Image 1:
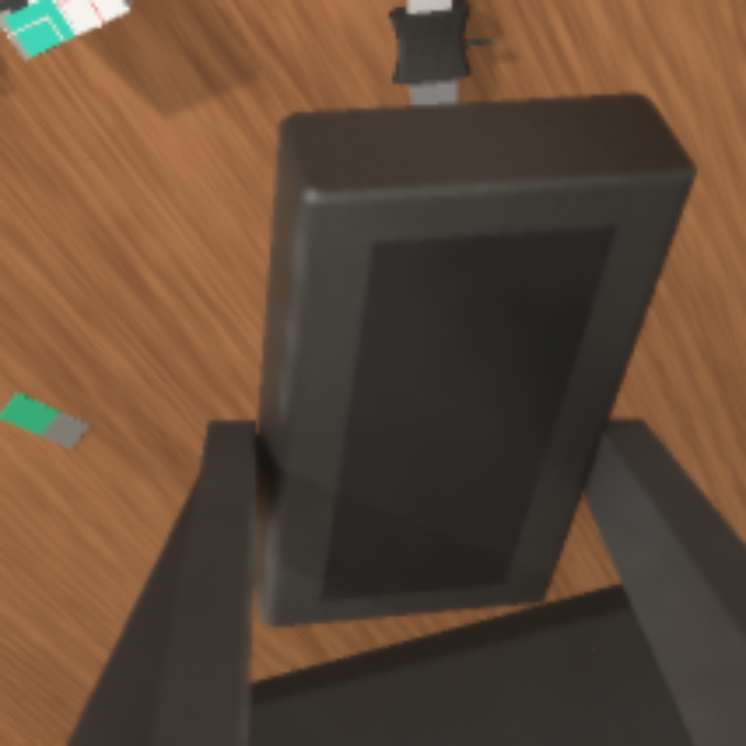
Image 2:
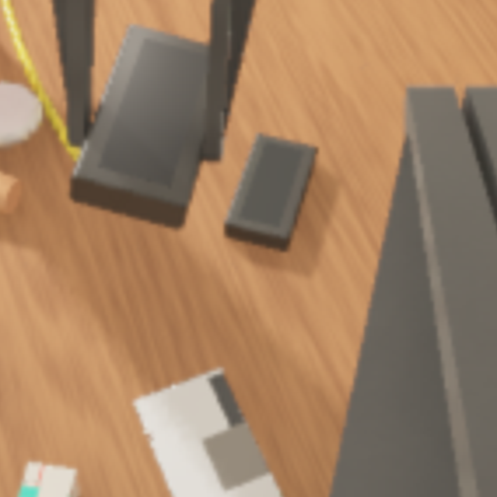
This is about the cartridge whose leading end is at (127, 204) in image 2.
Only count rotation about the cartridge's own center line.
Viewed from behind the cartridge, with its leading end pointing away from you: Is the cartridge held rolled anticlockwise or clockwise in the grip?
anticlockwise

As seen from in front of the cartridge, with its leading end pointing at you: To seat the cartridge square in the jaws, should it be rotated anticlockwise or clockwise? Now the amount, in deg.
9 deg anticlockwise

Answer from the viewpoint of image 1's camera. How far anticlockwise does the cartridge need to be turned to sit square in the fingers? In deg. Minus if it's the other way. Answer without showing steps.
-9
